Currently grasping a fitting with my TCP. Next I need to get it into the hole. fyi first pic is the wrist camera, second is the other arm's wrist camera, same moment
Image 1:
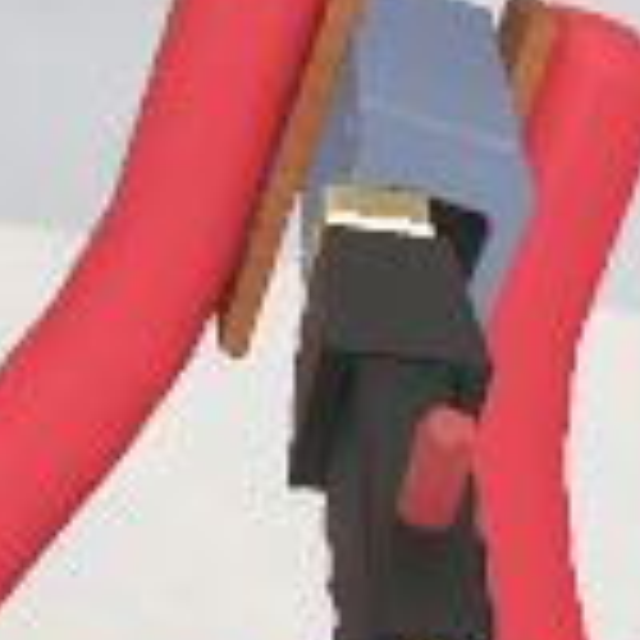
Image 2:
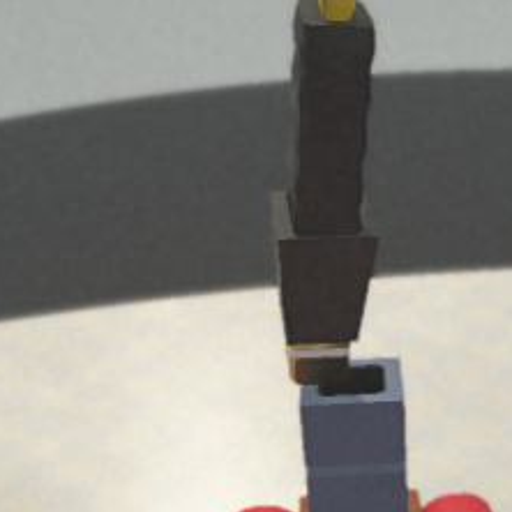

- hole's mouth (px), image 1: (418, 252)
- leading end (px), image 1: (366, 222)
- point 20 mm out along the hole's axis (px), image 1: (442, 438)
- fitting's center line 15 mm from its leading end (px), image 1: (388, 420)
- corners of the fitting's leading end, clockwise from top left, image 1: (331, 180), (419, 192), (400, 263), (313, 252)
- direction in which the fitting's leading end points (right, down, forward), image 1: [-0.13, -0.75, 0.65]
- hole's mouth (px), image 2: (351, 380)
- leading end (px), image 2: (315, 369)
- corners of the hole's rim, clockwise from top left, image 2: (320, 368), (382, 365), (384, 392), (319, 395)
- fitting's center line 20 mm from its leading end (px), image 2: (325, 162)
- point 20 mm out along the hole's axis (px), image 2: (339, 155)
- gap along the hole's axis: 0.8 mm
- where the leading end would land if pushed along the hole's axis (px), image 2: (316, 377)
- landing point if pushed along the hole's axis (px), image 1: (365, 216)

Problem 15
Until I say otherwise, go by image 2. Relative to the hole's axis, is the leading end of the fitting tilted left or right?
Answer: left

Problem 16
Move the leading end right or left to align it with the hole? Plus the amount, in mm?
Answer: right, 3.1 mm

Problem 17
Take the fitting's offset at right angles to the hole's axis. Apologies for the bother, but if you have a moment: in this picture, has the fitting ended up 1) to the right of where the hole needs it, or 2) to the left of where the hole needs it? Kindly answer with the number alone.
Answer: 2

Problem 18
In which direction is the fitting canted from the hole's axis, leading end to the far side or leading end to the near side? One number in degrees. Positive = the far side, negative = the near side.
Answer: +12

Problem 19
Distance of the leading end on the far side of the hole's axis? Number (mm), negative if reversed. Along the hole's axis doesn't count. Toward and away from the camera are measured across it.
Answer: +1.1

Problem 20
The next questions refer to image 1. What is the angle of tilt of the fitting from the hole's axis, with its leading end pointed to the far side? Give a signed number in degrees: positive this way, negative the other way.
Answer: -13

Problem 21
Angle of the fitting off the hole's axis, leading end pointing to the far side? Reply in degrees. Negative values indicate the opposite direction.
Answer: -13
